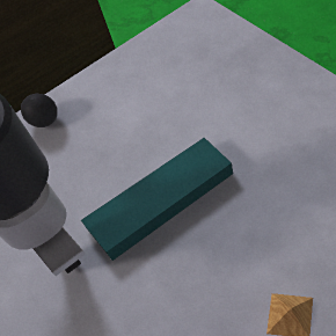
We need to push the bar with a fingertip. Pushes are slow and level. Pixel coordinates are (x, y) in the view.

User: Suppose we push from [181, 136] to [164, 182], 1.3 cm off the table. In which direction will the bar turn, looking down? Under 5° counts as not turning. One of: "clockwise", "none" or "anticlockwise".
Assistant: clockwise
